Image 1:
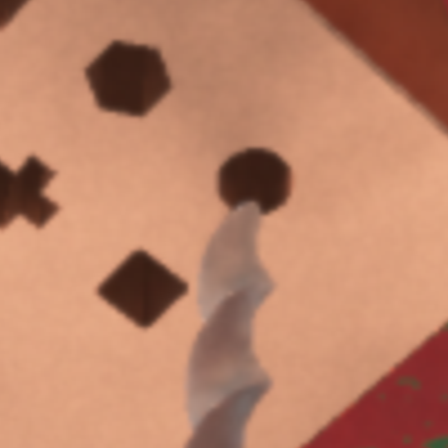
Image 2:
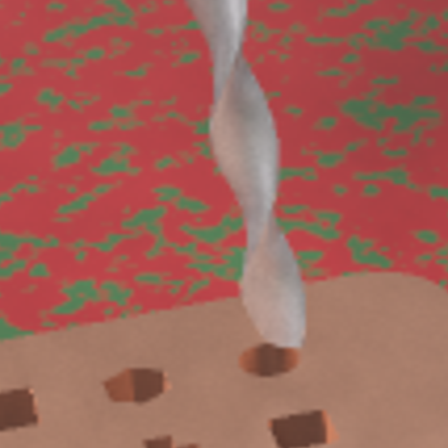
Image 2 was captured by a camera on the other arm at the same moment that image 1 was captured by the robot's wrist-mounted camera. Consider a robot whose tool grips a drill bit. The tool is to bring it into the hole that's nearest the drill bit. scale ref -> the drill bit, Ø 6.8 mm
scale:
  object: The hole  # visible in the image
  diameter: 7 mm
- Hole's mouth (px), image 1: x=255, y=182
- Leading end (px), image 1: x=241, y=233
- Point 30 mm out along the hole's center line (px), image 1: x=267, y=361
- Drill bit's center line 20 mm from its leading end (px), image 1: x=232, y=338
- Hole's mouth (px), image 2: x=269, y=359
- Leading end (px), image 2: x=281, y=336
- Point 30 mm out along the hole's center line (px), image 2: x=244, y=93
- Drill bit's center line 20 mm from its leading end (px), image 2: x=247, y=163
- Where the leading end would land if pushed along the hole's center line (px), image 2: x=284, y=371
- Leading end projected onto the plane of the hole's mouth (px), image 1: x=239, y=211
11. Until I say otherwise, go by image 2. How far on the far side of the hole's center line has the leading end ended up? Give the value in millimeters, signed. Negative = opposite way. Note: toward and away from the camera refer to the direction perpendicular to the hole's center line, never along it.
-2.8
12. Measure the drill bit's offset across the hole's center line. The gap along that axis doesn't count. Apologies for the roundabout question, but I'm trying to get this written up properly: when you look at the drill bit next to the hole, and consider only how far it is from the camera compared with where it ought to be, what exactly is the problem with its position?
It's too close to the camera
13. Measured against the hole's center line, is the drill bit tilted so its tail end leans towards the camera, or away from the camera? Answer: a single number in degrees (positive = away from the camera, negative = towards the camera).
0
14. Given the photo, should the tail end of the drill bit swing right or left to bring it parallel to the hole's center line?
Right
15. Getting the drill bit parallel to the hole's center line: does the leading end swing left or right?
Left
